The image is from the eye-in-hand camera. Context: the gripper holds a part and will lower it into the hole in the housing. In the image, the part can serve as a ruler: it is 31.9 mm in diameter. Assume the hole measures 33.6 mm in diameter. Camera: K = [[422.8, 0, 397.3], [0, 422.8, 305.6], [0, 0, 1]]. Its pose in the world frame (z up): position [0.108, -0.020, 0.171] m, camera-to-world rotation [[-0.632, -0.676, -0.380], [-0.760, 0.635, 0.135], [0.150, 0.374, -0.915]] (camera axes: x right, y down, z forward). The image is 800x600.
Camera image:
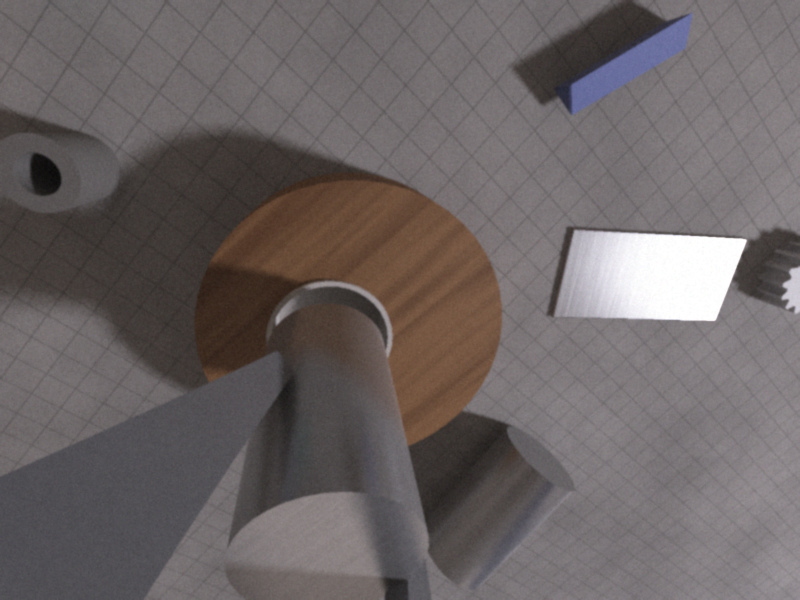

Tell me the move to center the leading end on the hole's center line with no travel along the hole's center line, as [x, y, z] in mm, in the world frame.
[-0.6, -0.9, 0.0]
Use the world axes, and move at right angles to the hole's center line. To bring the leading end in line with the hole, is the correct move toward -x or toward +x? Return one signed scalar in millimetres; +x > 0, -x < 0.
-0.6
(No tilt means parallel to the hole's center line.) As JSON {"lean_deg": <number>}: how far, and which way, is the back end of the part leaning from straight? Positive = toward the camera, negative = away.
{"lean_deg": -7}
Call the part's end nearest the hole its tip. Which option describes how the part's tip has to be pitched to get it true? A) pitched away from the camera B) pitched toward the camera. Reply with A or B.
A
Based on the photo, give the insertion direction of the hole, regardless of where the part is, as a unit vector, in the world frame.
[0.00, 0.00, -1.00]
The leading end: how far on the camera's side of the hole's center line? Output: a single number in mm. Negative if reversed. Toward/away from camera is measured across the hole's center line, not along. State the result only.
-0.2
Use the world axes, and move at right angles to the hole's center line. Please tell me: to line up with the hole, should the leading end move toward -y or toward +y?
-y
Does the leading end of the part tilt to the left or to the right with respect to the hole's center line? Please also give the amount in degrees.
left, 1°
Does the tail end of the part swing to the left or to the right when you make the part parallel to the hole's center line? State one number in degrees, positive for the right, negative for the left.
-1
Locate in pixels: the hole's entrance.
[330, 340]
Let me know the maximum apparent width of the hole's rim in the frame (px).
116 px
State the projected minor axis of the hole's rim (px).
103 px
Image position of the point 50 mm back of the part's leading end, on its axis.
[330, 523]
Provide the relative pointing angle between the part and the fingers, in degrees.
20°
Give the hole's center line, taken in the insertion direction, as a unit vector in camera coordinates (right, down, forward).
[-0.15, -0.37, 0.92]
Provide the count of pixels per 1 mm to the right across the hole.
3.5
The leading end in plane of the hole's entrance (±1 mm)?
no
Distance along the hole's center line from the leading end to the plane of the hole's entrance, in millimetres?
8.2 mm
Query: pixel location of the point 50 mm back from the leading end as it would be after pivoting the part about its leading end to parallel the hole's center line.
[325, 499]
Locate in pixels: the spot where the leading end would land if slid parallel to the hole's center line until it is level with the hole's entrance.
[326, 341]
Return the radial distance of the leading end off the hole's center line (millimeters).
1.1 mm
